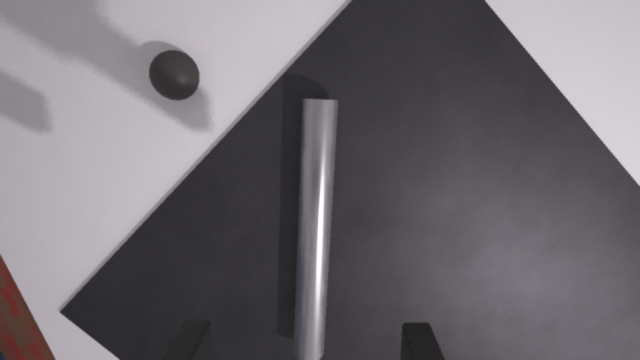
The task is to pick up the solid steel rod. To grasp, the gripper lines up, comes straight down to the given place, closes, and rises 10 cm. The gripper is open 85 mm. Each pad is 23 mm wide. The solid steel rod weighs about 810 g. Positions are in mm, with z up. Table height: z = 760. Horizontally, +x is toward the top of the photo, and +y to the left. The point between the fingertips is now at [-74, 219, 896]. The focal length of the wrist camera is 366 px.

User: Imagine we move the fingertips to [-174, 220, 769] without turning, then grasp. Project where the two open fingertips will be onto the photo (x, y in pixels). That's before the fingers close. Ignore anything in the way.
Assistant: [265, 344] and [364, 345]

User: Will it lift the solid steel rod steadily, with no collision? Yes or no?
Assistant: No

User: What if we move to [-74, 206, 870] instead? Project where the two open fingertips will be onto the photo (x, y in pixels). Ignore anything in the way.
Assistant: [252, 309] and [415, 311]

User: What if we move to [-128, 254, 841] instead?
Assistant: [190, 357] and [324, 358]
